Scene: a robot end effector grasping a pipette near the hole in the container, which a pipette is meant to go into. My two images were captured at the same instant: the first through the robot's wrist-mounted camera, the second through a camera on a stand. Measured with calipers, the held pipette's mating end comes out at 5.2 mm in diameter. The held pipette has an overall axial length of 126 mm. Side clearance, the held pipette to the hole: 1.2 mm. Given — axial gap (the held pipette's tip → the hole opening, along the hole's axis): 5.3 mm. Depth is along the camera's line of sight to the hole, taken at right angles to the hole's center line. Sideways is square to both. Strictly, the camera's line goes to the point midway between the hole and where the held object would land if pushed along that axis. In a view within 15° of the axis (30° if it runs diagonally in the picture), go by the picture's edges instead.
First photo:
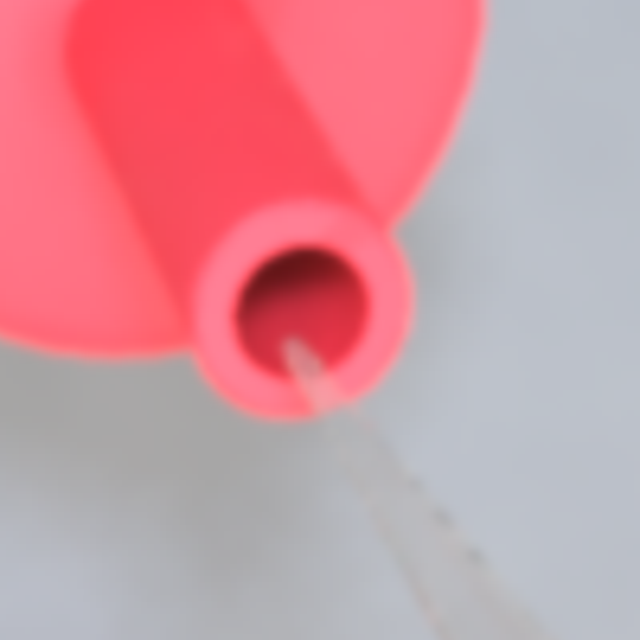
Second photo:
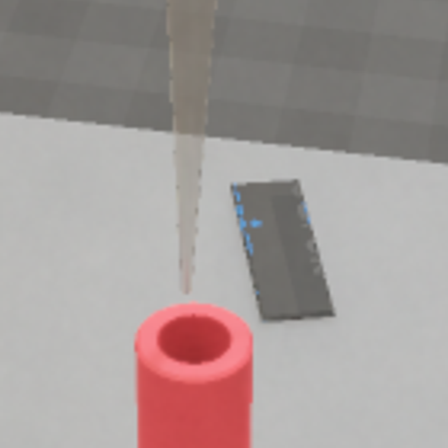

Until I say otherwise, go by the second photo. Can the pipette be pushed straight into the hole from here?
No. Swing the pipette's back end 5° to the far side, pivoting on its leading end. Shift the pipette 1.3 mm to the near side. Then push it straight in.

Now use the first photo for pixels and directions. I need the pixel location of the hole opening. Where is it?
(301, 312)

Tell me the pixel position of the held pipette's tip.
(291, 347)

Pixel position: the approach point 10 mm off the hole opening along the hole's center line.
(338, 380)

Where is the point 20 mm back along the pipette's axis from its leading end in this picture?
(400, 505)

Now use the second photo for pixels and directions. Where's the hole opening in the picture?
(194, 339)

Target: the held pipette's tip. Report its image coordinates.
(186, 290)

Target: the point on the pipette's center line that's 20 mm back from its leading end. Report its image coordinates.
(189, 135)

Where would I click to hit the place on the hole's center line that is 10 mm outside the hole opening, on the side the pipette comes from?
(194, 261)

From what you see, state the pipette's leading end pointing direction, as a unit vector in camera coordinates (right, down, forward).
[-0.08, 0.64, 0.77]

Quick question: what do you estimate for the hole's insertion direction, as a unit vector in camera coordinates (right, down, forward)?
[-0.06, 0.70, 0.71]

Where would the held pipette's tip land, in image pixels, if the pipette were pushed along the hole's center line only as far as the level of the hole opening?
(186, 330)

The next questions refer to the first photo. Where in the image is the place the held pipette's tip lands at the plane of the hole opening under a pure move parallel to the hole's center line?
(273, 312)

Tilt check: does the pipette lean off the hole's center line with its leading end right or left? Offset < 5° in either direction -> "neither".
neither

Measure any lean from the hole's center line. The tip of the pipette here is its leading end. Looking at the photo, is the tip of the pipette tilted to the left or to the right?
To the left.
